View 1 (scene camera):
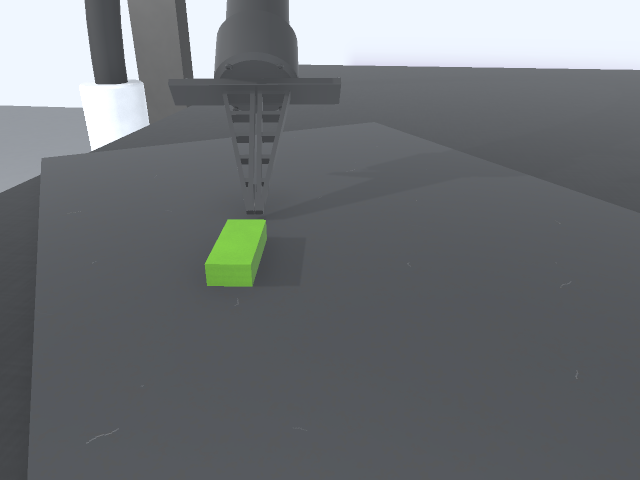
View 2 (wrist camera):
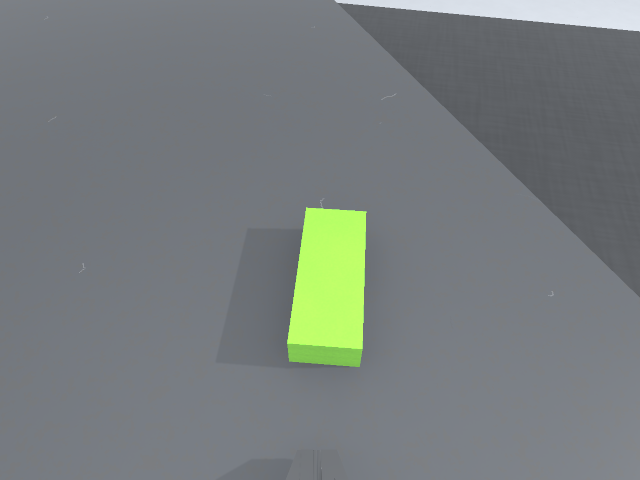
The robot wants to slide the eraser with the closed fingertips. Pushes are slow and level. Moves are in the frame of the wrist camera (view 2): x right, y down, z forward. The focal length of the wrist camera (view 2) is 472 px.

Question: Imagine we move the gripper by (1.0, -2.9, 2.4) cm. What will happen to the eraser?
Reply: It slides, and turns counterclockwise by about 10° (seen from above).

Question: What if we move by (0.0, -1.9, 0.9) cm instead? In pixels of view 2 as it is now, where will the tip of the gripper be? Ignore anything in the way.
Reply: (317, 374)

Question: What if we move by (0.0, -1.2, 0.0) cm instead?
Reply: (317, 412)

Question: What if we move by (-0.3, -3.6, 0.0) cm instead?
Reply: (305, 316)
